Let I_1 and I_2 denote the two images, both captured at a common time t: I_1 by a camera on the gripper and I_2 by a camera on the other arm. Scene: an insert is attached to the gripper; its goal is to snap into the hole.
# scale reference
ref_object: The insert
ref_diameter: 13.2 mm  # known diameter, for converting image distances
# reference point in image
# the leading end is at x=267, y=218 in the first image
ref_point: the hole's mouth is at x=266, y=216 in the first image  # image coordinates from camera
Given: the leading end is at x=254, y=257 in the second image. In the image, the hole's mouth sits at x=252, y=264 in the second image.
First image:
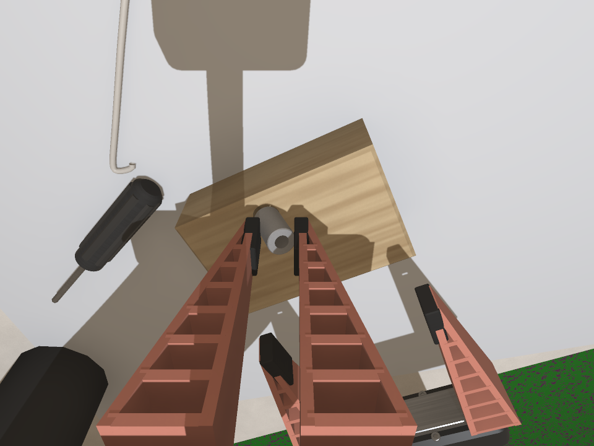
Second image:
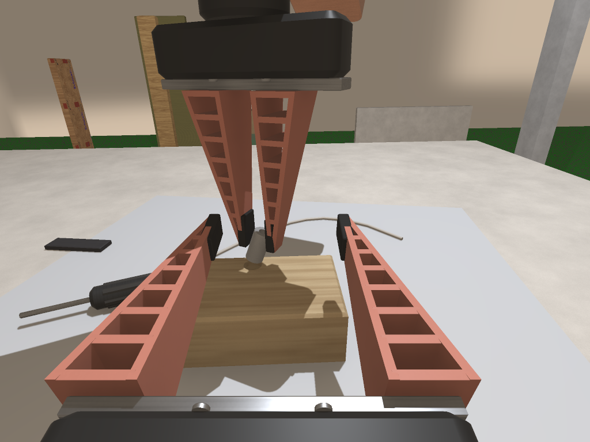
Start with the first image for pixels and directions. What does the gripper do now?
Tilt the insert's back end 19° left and 8° to the far side, pivoting on its leading end. Shift the insert 2 mm to the far side. Then push it straight in.
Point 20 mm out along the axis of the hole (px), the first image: x=263, y=239
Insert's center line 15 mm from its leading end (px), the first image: x=276, y=233
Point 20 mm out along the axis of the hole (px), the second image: x=250, y=241
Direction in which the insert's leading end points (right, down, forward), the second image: [-0.33, 0.84, 0.44]
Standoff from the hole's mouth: 5 mm
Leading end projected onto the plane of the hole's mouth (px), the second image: x=254, y=263
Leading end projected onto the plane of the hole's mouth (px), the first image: x=267, y=213

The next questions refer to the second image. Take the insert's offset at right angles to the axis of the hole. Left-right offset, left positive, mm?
-2 mm

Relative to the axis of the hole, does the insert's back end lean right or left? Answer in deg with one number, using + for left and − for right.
-19
